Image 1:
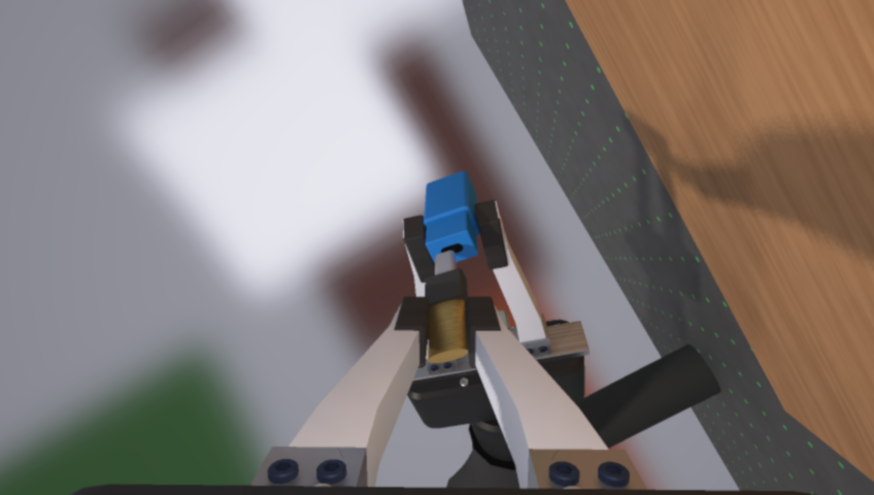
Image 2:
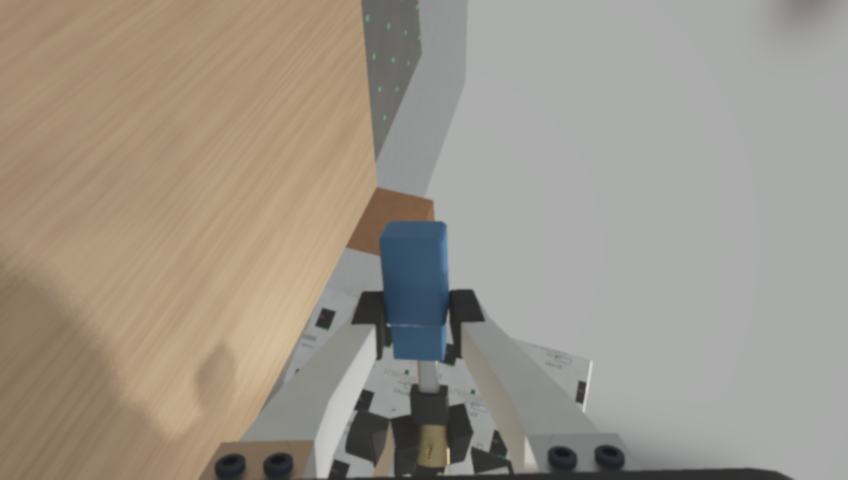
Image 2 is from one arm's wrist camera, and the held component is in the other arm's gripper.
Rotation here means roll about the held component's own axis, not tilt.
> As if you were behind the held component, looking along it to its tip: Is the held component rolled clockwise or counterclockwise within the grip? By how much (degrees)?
counterclockwise, 21°

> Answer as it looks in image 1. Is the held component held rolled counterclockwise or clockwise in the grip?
counterclockwise
